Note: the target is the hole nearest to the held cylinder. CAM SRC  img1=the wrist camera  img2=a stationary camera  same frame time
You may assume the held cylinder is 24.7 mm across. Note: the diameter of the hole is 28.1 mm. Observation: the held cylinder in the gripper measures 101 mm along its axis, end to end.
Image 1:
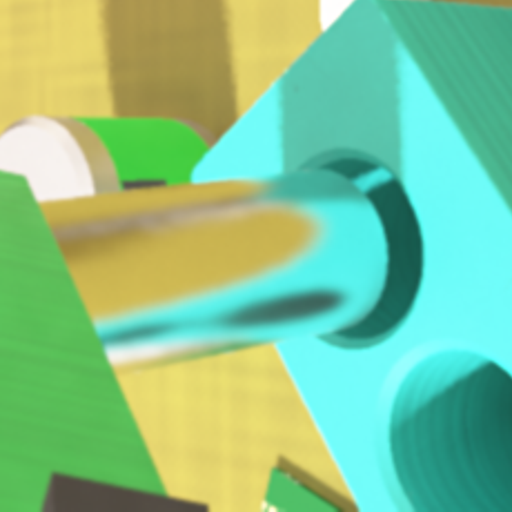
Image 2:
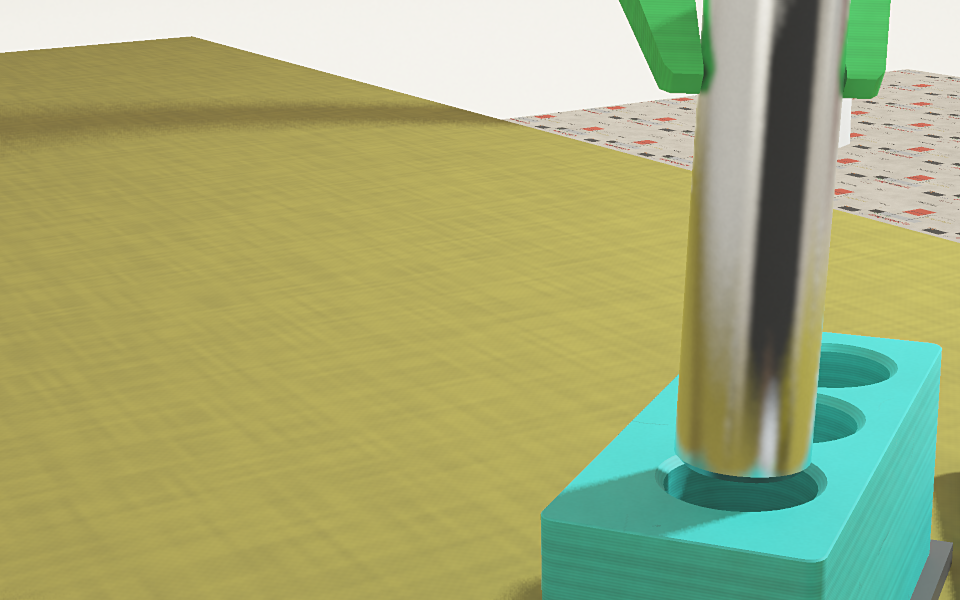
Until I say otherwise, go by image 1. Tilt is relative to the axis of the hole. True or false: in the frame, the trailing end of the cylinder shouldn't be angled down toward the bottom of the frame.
True
